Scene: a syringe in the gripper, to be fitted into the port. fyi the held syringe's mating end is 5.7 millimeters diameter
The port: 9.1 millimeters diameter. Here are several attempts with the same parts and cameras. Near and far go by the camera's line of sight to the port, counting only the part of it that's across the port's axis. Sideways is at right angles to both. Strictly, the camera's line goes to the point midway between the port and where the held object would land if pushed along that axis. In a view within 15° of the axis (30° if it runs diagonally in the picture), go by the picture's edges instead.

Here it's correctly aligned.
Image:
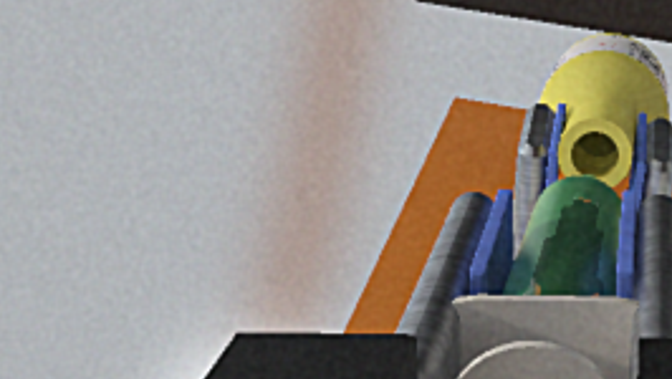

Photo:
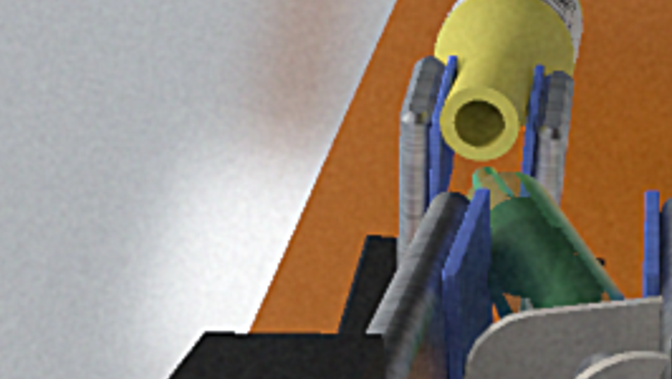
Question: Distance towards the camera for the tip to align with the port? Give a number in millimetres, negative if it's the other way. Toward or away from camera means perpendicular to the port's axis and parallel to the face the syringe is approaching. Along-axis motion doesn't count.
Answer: +3
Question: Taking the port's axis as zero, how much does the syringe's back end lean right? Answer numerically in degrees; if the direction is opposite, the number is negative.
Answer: +12.8
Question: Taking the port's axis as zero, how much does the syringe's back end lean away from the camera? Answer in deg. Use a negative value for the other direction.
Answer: -12.3
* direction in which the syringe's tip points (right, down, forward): [-0.28, -0.24, 0.93]

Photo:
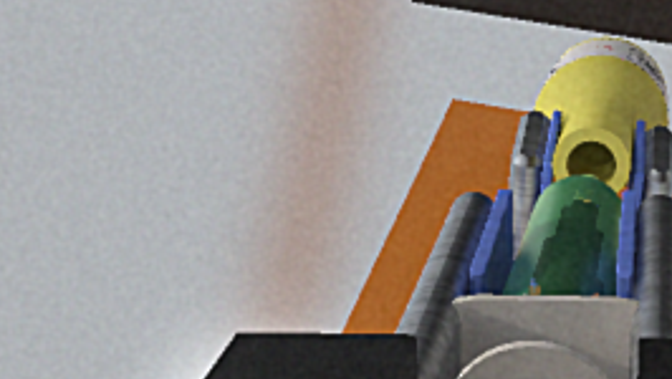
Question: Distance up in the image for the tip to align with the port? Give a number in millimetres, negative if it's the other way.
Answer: 0
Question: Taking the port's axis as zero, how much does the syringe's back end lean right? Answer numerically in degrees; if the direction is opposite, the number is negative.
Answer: 0.0
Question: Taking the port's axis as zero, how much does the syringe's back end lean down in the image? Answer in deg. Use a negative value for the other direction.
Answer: 0.0
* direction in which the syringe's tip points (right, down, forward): [0.00, -0.22, 0.98]

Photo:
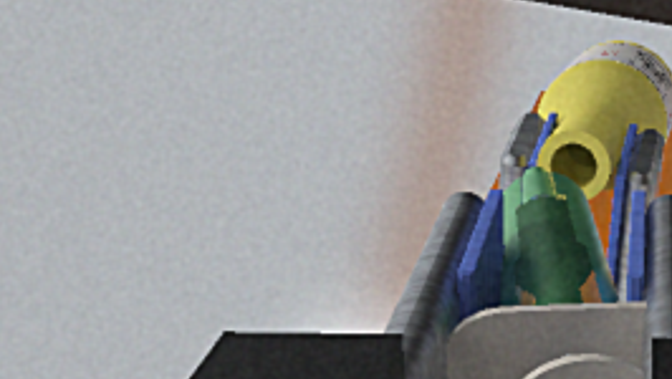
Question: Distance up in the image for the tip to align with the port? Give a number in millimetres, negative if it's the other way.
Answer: -4
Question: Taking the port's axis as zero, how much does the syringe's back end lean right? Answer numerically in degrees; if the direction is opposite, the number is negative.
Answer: +13.7
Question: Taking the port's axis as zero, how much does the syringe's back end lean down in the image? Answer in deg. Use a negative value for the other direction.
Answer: +1.3
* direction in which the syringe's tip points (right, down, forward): [-0.14, -0.24, 0.96]

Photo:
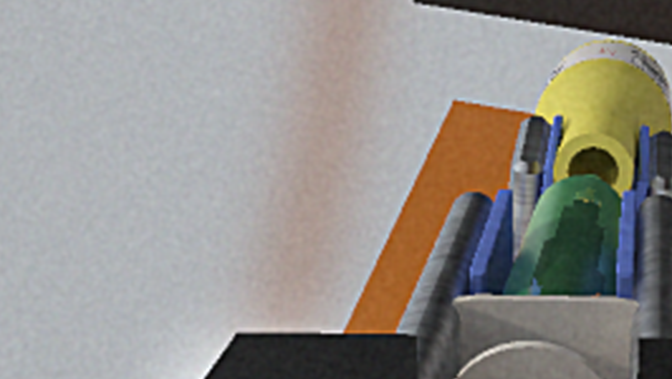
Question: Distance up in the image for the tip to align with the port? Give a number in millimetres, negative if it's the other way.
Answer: +1
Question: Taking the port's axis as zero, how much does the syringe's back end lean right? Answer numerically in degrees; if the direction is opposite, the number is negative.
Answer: -0.2
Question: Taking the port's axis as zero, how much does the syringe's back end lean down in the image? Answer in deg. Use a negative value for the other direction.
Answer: 0.0
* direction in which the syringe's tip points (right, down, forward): [0.01, -0.22, 0.98]

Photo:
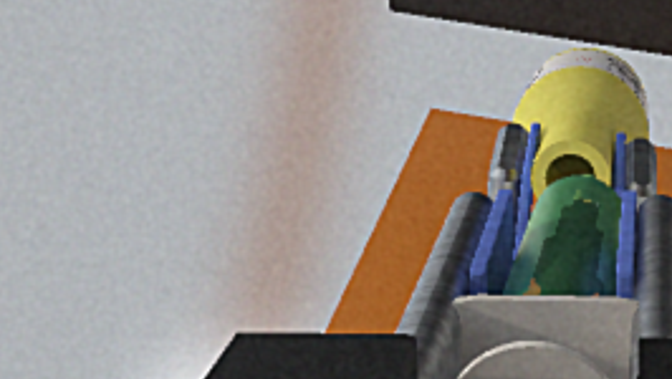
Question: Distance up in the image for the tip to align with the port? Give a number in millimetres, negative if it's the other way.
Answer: -1
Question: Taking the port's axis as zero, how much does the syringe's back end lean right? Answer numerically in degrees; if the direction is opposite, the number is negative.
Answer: -1.0
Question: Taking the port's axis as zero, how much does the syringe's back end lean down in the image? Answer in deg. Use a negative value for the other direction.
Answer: +0.3
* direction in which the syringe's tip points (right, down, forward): [0.00, -0.22, 0.98]

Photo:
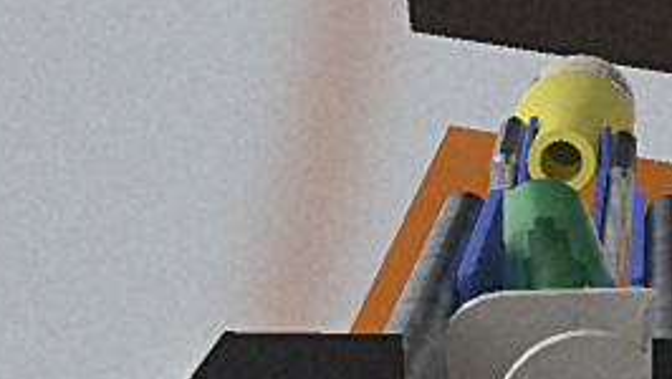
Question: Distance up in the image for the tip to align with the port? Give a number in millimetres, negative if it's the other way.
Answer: -5
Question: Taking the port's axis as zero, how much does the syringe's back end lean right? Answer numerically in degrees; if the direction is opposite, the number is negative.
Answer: +8.2
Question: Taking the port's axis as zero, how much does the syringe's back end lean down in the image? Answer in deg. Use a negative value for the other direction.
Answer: +0.5
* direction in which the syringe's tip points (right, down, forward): [-0.14, -0.20, 0.97]

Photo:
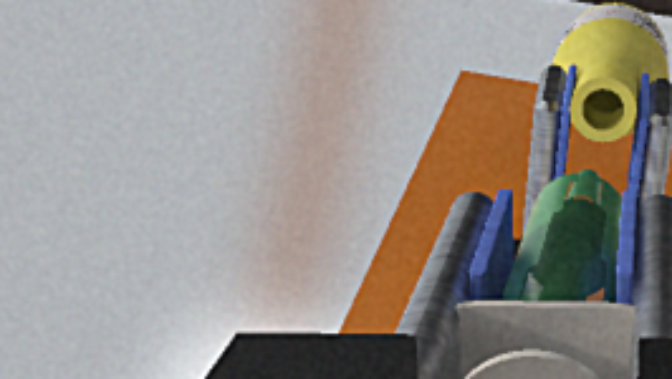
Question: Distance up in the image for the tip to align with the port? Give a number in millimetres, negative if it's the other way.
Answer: +1
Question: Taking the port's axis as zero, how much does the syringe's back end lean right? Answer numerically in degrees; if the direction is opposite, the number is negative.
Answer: 0.0
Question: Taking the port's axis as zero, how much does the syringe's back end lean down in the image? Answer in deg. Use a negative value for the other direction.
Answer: 0.0
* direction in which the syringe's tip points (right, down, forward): [0.01, -0.23, 0.97]
